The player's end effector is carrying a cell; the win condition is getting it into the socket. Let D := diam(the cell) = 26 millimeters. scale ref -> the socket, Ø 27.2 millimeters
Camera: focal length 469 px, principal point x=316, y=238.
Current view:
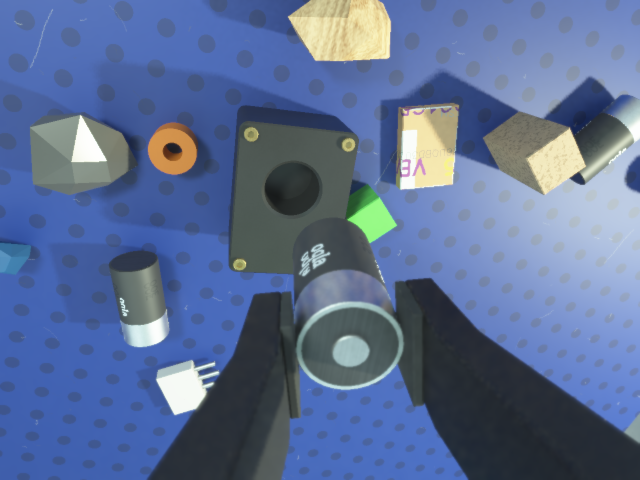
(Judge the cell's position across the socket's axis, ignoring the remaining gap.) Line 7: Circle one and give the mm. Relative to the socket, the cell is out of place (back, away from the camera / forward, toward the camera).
Forward, toward the camera, 3.9 mm

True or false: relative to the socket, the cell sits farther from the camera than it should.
False

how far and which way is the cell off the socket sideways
5.1 mm right

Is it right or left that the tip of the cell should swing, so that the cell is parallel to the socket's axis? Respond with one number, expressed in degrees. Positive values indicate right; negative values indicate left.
-6

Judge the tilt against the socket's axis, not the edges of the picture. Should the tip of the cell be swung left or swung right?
It should be swung left.

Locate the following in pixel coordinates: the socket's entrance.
x=292, y=190

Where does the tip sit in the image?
x=331, y=252

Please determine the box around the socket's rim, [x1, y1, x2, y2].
[264, 163, 319, 216]

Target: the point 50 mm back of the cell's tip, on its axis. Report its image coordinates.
x=350, y=348

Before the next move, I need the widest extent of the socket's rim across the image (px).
56 px

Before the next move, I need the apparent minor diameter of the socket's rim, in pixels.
52 px

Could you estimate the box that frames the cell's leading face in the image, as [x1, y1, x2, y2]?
[292, 217, 369, 286]

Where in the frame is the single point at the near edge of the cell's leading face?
x=318, y=219

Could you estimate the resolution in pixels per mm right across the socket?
2.1

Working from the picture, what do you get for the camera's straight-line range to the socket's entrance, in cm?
23.0 cm

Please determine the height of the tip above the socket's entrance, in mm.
78.6 mm

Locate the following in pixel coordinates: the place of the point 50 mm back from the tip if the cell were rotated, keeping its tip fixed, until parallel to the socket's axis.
x=372, y=346

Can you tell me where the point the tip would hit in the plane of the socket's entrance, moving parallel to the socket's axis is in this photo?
x=299, y=179

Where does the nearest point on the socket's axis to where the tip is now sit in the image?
x=321, y=267
